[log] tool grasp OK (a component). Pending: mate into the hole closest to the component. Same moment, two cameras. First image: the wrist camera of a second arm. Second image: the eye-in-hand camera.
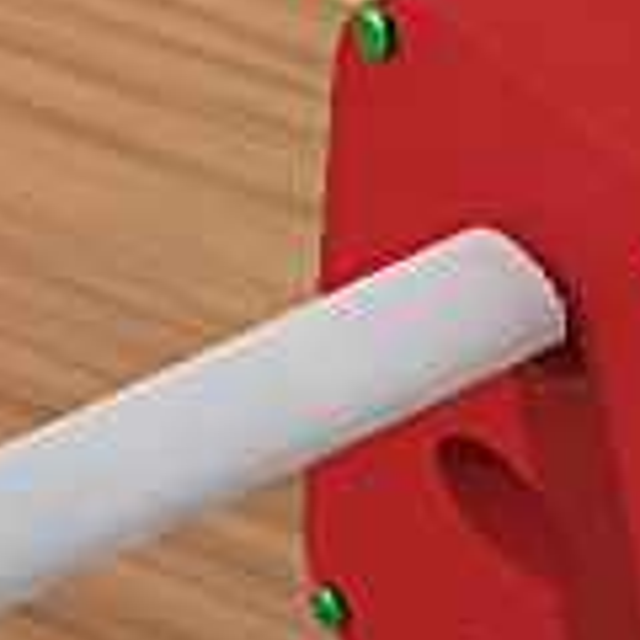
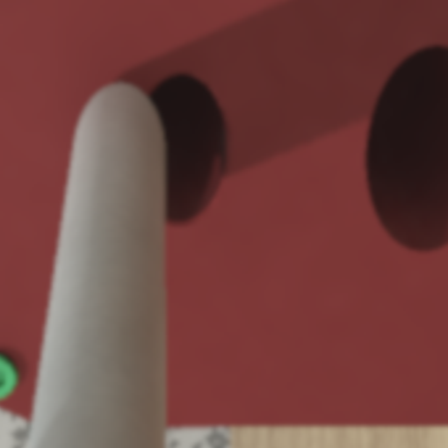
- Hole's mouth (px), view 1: (528, 323)
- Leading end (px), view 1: (518, 283)
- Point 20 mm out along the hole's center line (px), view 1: (335, 424)
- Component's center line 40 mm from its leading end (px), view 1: (112, 476)
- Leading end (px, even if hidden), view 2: (119, 156)
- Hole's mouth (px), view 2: (180, 150)
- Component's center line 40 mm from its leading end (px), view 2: (103, 378)
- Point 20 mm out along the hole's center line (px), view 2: (193, 239)
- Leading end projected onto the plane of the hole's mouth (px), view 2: (119, 149)
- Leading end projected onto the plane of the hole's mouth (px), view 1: (535, 274)

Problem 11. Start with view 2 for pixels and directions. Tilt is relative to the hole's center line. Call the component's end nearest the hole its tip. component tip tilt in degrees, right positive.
2

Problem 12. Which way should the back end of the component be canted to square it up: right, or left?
It should be canted right.

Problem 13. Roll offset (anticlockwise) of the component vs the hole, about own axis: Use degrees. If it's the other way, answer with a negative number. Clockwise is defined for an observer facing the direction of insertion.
-1

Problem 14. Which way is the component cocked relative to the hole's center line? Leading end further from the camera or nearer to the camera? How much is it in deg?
0°
